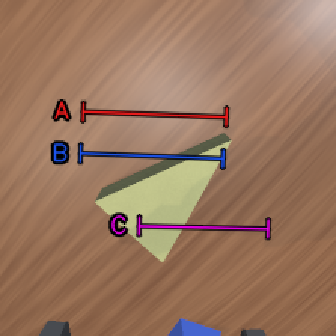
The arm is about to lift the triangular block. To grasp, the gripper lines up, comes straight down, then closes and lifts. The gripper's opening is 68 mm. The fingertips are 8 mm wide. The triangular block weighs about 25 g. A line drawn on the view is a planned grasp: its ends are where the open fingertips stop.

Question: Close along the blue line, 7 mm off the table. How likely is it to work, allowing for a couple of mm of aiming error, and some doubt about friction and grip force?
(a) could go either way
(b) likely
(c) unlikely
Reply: b
